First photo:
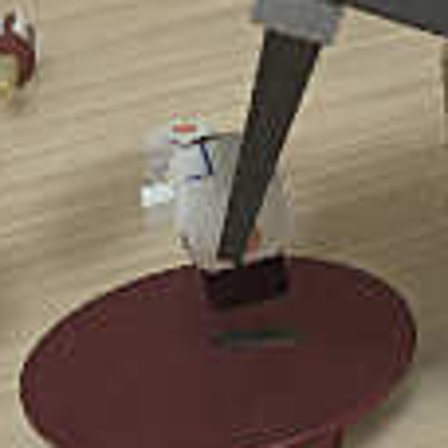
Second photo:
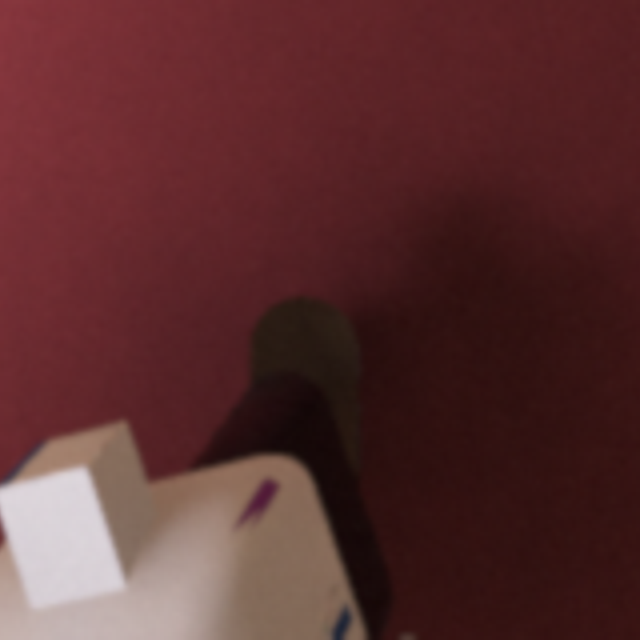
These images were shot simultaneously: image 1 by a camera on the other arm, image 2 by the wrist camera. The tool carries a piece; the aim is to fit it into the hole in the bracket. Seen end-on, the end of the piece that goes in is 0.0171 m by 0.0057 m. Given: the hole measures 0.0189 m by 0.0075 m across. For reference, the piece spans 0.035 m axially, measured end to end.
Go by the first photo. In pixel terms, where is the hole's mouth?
(256, 338)
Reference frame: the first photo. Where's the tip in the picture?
(250, 295)
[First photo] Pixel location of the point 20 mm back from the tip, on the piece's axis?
(233, 220)
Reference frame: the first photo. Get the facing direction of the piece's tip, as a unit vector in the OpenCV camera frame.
[0.09, 0.77, 0.64]
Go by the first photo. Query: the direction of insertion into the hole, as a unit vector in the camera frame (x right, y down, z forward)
[0.11, 0.92, 0.38]
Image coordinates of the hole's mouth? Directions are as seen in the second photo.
(305, 435)
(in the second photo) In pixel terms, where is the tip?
(320, 498)
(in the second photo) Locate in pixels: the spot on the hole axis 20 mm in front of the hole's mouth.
(312, 576)
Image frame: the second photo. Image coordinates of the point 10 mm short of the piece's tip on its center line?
(275, 578)
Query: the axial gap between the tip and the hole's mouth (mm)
10
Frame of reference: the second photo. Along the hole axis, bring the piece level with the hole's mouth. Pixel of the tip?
(316, 436)
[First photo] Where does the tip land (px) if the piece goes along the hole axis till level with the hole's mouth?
(257, 336)
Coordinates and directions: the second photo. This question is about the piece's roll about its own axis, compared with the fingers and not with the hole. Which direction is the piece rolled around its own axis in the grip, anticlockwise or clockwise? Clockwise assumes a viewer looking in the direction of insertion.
Anticlockwise
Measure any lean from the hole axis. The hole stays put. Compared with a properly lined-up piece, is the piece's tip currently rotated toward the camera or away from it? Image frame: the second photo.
The tip is rotated 2° toward the camera.
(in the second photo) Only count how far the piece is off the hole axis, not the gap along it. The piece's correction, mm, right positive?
-1 mm
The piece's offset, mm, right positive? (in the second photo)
1 mm
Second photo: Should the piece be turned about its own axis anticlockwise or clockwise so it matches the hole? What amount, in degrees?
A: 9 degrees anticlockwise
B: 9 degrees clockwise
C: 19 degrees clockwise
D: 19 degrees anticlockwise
C
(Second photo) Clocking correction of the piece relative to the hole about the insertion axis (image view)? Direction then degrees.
CW 19 deg
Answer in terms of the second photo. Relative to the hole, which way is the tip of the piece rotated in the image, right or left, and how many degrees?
Right, 17 degrees
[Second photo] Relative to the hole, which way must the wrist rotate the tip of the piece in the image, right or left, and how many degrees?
Left, 17 degrees
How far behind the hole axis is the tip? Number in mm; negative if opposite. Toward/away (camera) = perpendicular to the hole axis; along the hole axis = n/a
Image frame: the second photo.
0
